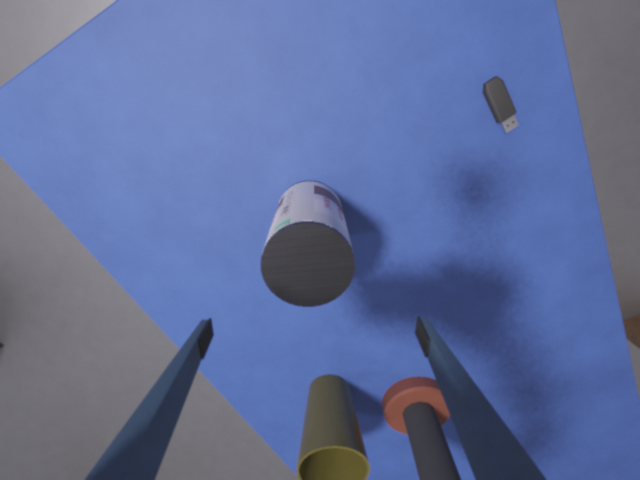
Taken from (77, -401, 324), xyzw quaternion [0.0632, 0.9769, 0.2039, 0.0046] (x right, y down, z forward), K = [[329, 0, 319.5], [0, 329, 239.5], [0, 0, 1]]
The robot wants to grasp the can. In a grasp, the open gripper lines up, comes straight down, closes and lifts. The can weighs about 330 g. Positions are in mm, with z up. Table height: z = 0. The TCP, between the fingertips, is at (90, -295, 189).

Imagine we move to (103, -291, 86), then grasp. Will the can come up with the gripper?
Yes
